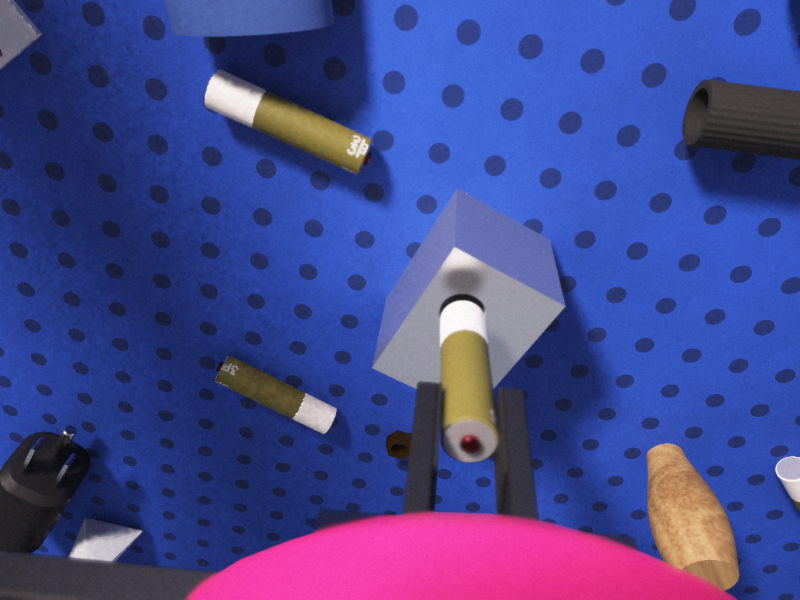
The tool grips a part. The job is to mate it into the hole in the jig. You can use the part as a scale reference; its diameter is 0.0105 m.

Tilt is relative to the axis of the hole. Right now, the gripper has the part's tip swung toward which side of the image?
Left
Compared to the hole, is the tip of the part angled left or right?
Left.
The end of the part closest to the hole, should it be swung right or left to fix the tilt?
It should be swung right.
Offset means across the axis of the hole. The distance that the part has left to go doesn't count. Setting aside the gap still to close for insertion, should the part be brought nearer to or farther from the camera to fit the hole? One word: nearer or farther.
farther
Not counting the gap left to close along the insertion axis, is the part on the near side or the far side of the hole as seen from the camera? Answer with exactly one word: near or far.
near
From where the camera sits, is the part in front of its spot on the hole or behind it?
in front
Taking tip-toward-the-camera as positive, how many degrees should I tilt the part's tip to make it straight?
6 degrees
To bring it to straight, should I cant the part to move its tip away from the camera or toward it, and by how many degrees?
Tip toward the camera, 6°
